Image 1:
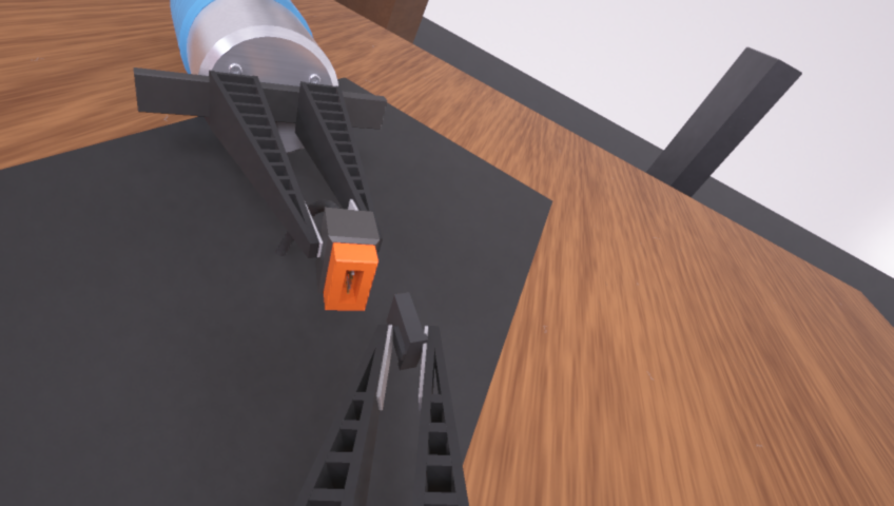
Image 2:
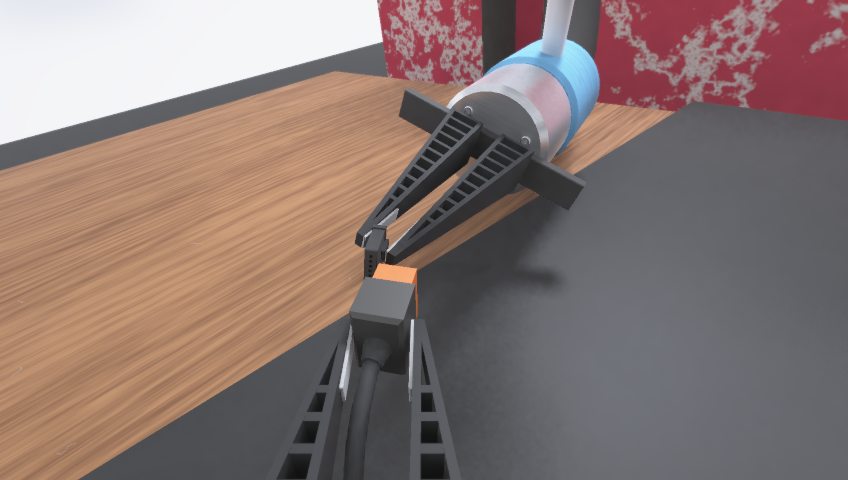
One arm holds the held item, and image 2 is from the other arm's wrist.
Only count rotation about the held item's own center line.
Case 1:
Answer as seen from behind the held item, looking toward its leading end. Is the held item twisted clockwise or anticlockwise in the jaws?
clockwise
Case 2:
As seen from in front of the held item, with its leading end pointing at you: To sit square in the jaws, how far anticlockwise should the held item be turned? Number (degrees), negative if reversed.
-16
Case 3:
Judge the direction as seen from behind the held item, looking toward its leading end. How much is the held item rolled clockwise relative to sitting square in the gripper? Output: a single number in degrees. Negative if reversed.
16
